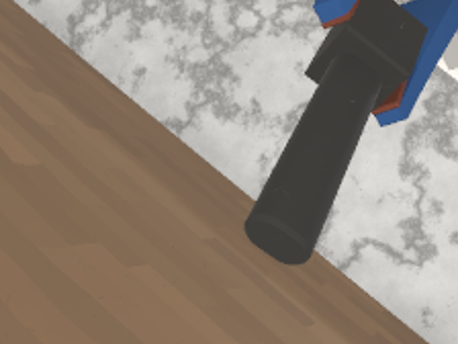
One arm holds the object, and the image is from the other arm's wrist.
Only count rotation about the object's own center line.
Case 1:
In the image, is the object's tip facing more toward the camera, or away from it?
toward

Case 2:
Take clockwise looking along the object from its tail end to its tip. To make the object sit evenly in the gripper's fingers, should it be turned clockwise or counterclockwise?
counterclockwise

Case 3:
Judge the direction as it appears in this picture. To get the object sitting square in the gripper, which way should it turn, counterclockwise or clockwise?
clockwise

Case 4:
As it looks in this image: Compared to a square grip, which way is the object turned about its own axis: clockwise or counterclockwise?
counterclockwise
